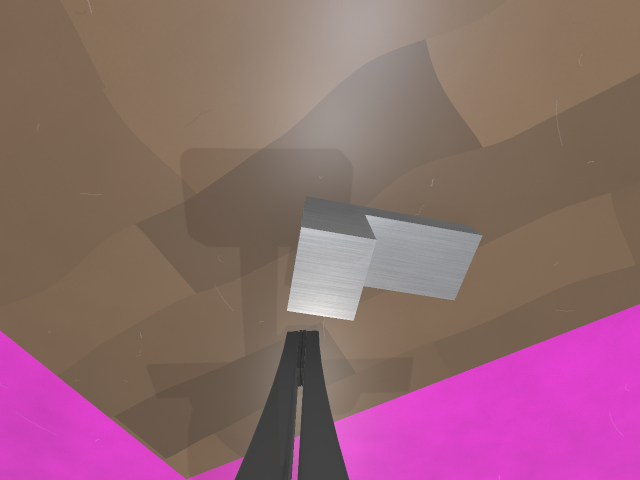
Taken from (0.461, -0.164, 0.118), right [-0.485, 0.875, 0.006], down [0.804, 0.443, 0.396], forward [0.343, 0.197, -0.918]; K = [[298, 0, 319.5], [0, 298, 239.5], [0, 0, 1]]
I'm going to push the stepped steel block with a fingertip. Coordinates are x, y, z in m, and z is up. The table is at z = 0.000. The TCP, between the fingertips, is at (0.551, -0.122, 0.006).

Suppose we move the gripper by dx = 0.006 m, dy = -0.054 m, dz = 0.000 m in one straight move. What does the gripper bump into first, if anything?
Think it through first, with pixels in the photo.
Path of the gripper's tip: (303, 338) to (189, 302)
Height above the table: 0.006 m to 0.006 m
Nothing is in the way.
Answer: Nothing

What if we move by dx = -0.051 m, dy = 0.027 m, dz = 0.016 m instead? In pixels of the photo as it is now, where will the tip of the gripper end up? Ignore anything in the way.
(424, 302)
